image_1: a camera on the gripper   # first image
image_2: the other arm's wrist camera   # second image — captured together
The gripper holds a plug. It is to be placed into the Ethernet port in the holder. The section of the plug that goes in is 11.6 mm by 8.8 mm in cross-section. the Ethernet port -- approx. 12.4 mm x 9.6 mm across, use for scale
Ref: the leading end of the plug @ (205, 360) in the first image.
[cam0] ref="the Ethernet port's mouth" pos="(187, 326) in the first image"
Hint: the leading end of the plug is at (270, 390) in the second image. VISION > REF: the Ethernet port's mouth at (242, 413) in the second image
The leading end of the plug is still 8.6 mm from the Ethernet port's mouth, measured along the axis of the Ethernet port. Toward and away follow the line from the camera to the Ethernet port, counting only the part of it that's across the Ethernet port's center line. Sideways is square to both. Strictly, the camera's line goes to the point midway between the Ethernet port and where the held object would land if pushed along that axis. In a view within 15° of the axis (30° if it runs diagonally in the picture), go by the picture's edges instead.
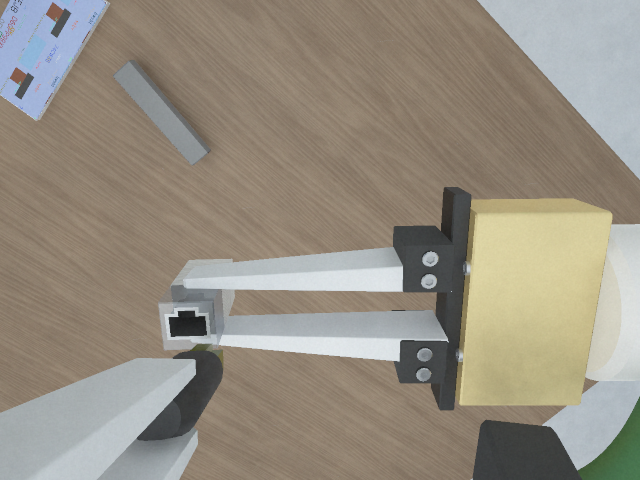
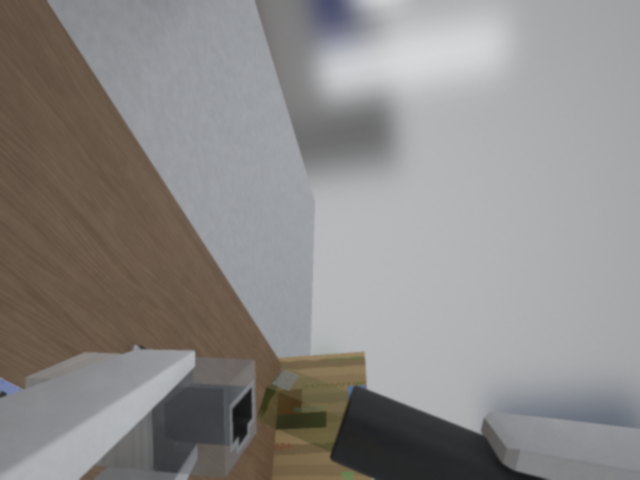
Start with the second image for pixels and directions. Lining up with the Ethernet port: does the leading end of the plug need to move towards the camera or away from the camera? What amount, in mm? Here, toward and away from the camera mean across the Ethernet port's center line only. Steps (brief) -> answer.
The second image: tip at (270, 390), Ethernet port at (242, 413)
The first image: tip at (205, 360), Ethernet port at (187, 326)
Let g be the gap along the axis, d the offset away from the second image's camera, and s the offset downward in the second image
s ≈ -4.8 mm
In the second image it looks 5.0 mm out along the axis: 0.95 g + 0.32 d + 0.01 s = 5.0
In the first image it looks 10.1 mm across the axis (right is positive): -0.99 d - 0.1 s = 10.1
Solving: g = 8.6 mm, d = -9.7 mm
=> 9.7 mm away

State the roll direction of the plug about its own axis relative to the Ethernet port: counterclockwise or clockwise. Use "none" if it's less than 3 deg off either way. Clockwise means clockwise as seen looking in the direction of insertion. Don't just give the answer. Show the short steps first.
Across its tip, its midline runs from (264, 410) to (277, 370)
Matched to the Ethernet port, that would run from (264, 411) to (277, 370)
So it's rolled about 1° counterclockwise
=> none

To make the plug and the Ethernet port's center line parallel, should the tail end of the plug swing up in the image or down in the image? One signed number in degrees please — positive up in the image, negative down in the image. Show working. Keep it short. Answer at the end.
Tip at (270, 390)
30 mm back along its center line: (417, 451)
If it were straight, that would be at (425, 399)
The difference has a component of 52.4 px down in the image
At about 5.79 px/mm, that's 52.4 / 5.79 = 9.1 mm
Its tail end leans asin(9.1 / 30) = 18° that way, so its tip points up in the image
=> 18

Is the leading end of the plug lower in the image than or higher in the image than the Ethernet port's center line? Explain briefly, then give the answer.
Tip at (270, 390), Ethernet port at (242, 413)
Gap along the axis ≈ 8.6 mm
Pushed straight in, it lands at (229, 388)
Its miss has a component of 24.3 px up in the image
Scale that way ≈ 5.09 px/mm
Offset = 24.3 / 5.09 = 4.8 mm
=> Higher
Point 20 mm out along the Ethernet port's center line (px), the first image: (172, 357)
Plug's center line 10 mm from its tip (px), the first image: (199, 367)
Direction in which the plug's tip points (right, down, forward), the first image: [-0.06, 0.05, 1.00]
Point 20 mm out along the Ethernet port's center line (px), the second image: (333, 419)
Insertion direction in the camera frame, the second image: [-0.98, 0.01, 0.18]
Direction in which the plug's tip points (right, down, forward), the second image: [-0.93, -0.32, 0.17]
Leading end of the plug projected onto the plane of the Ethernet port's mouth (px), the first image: (210, 347)

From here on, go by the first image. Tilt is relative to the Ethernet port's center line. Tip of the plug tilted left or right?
Right

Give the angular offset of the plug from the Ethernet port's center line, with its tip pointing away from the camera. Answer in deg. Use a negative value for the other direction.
17

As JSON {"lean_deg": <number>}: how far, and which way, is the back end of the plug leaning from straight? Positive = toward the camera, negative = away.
{"lean_deg": 17}
